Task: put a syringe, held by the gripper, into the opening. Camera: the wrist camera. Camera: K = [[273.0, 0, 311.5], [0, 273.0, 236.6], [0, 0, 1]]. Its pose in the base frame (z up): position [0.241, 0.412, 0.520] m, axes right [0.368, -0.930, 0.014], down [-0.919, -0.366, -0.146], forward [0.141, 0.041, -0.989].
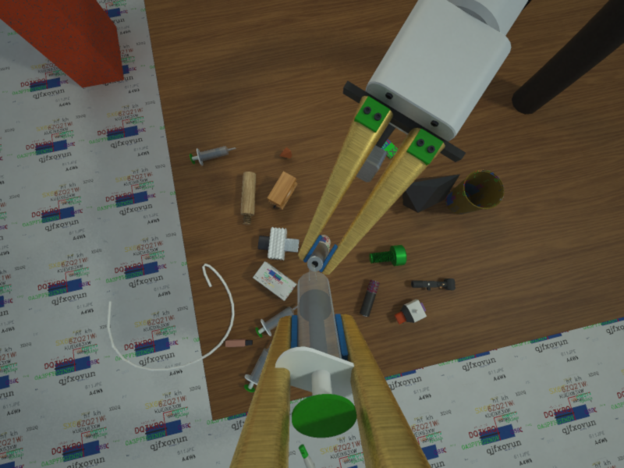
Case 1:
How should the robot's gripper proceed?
Tilt the syringe's rear end 7° left and 20° up in the image, pivoting on its tip. Move the syringe 3.8 mm down in the image. Then push it straight in.
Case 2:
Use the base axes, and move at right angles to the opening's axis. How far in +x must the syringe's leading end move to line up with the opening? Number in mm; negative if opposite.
-3.5
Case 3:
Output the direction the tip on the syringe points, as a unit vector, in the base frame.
[0.52, 0.24, -0.82]
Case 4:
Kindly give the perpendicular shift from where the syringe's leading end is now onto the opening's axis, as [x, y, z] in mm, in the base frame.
[-3.5, -1.2, -1.0]
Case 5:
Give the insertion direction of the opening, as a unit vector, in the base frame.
[0.28, 0.00, -0.96]
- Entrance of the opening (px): (314, 264)
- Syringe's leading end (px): (311, 266)
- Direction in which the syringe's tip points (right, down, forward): [-0.04, -0.45, 0.89]
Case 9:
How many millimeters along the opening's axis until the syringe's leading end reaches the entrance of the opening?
Hard to tell when looking along the axis: probably 8 to 28 mm. A look from the side would settle it.
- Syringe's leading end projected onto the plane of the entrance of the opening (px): (315, 258)
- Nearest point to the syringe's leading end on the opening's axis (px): (311, 272)
